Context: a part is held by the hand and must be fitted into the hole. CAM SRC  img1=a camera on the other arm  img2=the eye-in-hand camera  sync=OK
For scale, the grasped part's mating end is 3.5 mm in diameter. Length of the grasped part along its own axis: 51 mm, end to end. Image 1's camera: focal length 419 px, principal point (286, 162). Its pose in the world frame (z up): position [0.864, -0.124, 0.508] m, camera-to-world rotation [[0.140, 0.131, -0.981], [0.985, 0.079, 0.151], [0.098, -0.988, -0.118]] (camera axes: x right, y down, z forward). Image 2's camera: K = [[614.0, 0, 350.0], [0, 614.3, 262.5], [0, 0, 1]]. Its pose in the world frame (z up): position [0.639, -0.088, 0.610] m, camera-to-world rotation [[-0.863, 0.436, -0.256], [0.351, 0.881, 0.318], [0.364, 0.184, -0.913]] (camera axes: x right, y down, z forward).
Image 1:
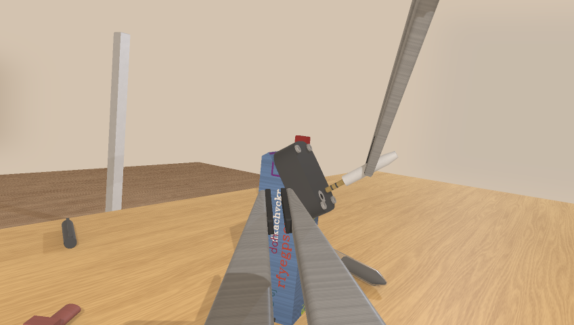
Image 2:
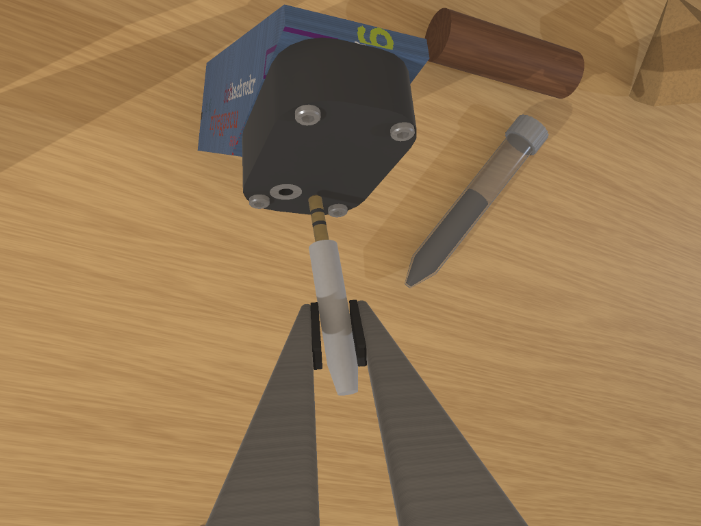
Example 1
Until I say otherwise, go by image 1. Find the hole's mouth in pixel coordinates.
(321, 196)

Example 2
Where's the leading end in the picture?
(325, 190)

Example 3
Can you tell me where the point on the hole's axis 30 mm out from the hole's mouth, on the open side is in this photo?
(363, 177)

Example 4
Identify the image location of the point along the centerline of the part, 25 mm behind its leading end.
(359, 173)

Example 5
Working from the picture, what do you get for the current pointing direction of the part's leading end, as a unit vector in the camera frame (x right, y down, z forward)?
[-0.83, 0.46, 0.30]

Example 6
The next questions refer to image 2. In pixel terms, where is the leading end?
(314, 197)

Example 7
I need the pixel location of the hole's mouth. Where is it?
(285, 192)

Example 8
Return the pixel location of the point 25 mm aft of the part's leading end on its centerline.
(329, 286)

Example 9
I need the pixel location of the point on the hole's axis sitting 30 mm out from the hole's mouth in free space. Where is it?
(290, 302)

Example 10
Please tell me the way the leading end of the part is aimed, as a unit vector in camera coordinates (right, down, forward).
[-0.17, -0.91, 0.38]

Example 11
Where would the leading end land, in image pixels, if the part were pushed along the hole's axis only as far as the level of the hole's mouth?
(314, 191)

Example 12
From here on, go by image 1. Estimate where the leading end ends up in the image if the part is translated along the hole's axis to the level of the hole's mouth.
(323, 191)

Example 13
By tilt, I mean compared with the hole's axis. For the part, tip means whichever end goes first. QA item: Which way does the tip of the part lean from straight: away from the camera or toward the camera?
The tip leans 4.5° toward the camera.

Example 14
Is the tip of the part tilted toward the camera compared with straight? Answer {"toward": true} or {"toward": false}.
{"toward": true}

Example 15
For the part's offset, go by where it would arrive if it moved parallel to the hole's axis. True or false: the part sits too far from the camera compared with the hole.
True
